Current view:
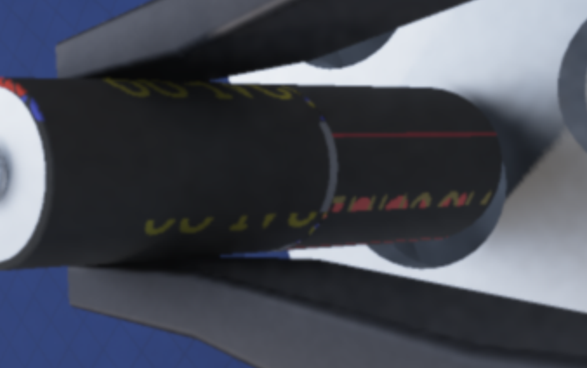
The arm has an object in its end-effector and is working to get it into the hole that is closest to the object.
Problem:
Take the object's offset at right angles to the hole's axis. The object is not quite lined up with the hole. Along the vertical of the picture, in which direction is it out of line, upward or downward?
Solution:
Upward
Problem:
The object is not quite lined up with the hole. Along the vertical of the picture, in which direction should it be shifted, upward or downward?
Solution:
Downward
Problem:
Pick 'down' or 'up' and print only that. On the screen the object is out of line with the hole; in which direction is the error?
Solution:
up
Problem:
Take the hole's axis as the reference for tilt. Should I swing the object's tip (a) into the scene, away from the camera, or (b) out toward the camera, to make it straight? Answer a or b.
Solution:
b
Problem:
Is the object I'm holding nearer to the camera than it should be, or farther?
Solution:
It's nearer than it should be.
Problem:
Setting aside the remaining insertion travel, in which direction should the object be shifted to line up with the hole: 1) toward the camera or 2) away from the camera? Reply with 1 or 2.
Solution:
2
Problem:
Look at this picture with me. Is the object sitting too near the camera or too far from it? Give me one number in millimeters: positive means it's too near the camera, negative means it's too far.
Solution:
+2.2 mm
